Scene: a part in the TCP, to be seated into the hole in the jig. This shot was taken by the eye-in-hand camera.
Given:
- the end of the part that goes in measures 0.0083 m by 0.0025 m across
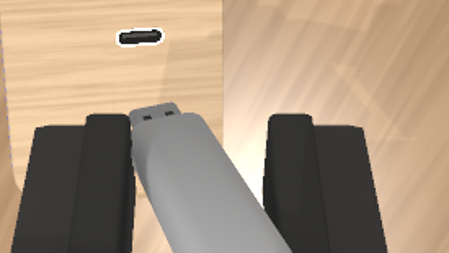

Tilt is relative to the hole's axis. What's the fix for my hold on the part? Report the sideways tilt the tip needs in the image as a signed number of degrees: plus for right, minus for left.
12°
